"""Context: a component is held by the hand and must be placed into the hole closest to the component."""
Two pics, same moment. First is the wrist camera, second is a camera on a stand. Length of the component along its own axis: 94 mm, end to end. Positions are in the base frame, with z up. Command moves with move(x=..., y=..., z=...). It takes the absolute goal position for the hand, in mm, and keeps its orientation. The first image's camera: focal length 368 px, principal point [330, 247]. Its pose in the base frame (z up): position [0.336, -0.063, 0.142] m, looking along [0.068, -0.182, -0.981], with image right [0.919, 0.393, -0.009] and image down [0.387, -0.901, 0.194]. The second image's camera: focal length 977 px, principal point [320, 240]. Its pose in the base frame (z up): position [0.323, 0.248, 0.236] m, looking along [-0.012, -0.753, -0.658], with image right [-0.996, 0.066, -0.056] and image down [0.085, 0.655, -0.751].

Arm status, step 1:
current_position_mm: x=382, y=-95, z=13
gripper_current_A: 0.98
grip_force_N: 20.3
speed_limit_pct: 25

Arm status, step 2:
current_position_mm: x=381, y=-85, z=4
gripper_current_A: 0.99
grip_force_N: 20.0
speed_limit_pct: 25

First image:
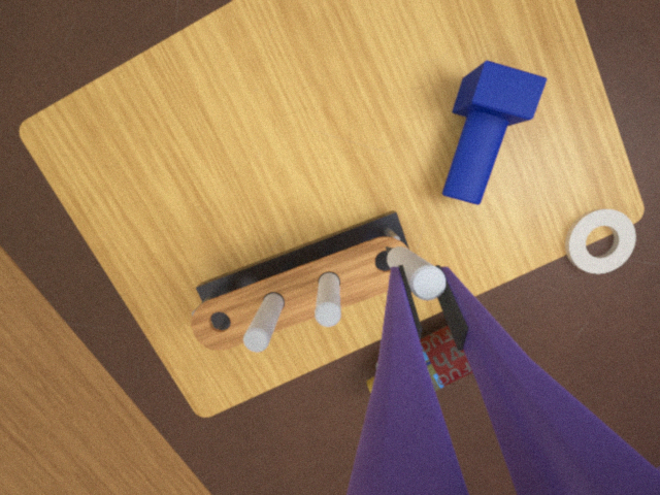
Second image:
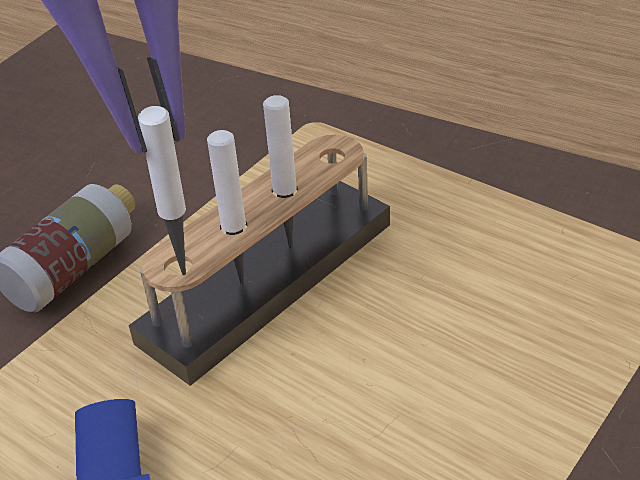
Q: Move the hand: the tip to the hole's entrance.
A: move(x=384, y=-93, z=3)

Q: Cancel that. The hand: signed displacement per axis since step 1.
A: x=-1, y=10, z=-9

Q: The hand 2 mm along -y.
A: move(x=381, y=-87, z=4)
